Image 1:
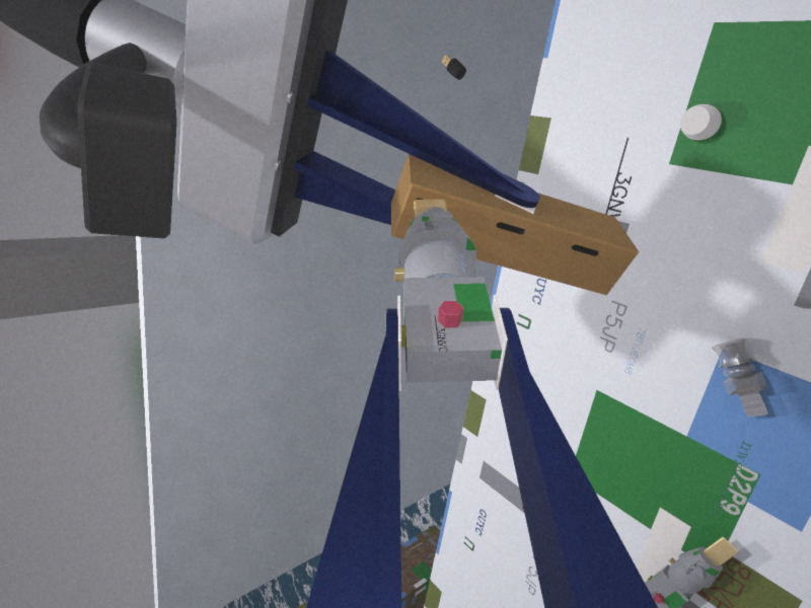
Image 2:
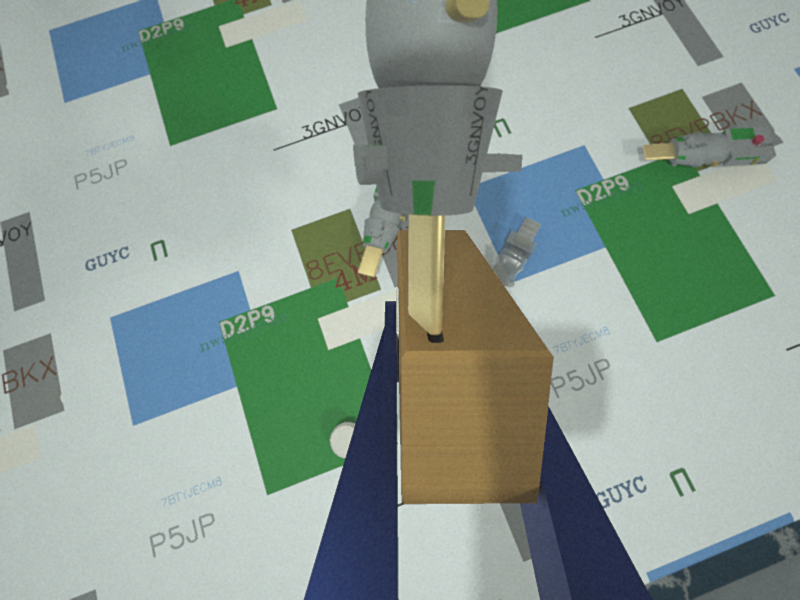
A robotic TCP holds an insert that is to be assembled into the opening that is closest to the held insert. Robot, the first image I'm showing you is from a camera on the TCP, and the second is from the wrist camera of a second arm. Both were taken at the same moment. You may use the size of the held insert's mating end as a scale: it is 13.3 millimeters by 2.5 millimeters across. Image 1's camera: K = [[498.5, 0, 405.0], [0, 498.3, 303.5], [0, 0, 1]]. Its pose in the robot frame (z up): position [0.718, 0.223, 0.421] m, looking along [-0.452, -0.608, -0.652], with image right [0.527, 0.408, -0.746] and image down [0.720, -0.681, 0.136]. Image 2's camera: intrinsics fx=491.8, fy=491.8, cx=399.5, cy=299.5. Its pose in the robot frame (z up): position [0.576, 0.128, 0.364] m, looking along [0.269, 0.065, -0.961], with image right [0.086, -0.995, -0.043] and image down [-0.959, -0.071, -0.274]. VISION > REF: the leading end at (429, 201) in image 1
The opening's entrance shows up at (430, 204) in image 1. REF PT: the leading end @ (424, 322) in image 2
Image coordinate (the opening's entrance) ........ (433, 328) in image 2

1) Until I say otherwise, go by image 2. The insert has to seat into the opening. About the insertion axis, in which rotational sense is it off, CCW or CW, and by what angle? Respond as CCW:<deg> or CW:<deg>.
CCW:18.2
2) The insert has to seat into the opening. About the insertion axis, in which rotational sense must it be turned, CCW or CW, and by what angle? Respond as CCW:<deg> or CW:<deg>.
CW:18.2
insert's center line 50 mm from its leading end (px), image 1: (439, 272)
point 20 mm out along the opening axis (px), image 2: (436, 227)
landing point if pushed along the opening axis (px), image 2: (424, 331)
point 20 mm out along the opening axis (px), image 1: (433, 229)
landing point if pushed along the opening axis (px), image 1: (429, 199)
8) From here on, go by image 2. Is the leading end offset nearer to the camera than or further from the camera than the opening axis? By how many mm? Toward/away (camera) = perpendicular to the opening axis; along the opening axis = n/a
nearer, 1.5 mm
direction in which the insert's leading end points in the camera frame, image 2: [0.00, 0.95, 0.32]
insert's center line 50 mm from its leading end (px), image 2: (429, 32)
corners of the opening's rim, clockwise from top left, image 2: (424, 316), (438, 316), (444, 342), (428, 343)
